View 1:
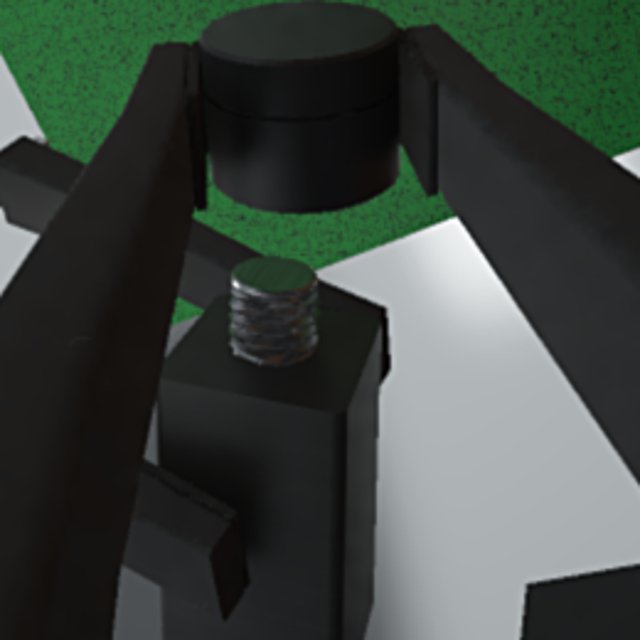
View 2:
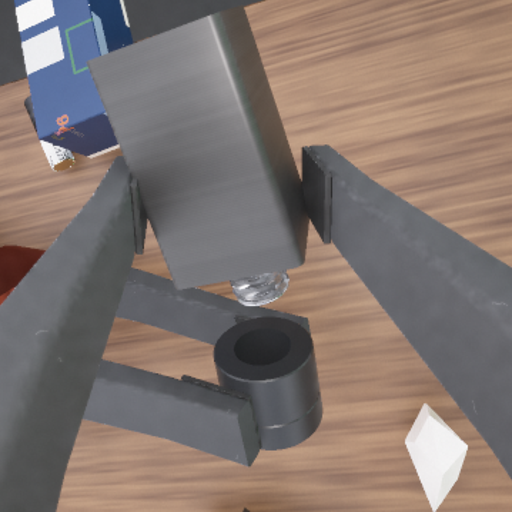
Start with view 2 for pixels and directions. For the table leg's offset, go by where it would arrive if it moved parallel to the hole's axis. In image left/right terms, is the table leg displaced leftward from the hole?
No
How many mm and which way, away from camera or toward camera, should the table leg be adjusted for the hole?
9 mm away from the camera.
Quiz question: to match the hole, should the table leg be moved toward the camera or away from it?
Away from it
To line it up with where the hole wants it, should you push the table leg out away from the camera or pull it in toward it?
Push out
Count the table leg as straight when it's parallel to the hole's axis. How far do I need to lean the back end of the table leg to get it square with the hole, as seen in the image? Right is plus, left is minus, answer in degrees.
9°
